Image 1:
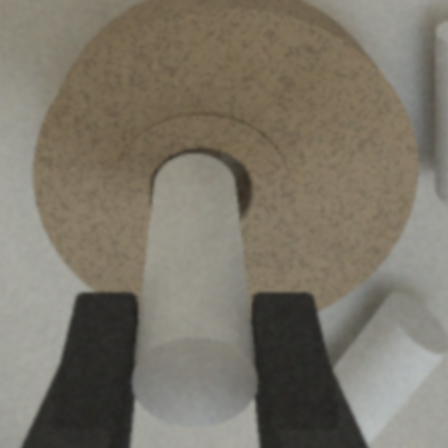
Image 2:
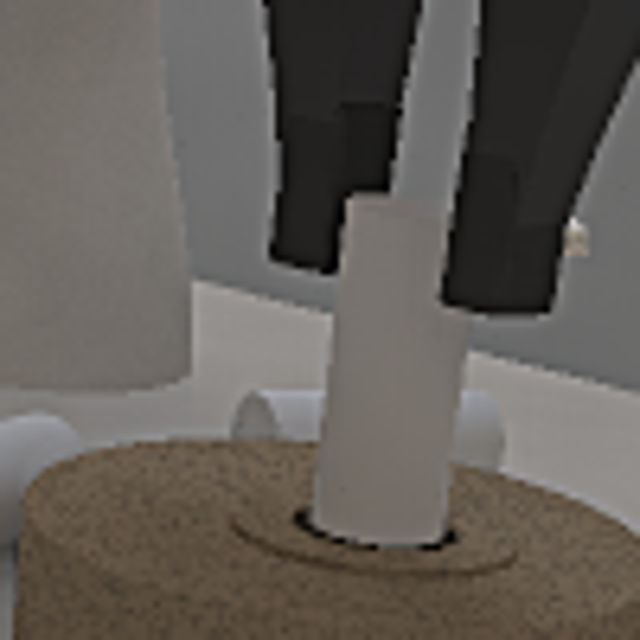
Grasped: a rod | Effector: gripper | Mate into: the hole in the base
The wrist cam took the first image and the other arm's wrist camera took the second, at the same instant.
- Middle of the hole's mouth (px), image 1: (201, 193)
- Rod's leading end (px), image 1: (194, 188)
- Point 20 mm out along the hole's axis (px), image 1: (202, 276)
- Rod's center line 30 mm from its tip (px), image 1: (194, 328)
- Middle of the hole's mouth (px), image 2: (374, 524)
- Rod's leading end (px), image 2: (376, 526)
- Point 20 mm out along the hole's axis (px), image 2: (394, 359)
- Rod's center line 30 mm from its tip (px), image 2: (407, 274)
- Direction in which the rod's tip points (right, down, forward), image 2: [-0.11, 0.96, 0.25]
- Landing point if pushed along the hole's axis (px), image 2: (376, 528)
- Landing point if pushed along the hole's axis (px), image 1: (194, 187)

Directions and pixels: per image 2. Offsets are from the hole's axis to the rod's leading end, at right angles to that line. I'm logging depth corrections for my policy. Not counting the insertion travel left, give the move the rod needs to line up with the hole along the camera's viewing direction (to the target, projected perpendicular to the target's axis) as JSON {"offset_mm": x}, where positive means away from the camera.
{"offset_mm": 2}

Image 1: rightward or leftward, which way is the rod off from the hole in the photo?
leftward
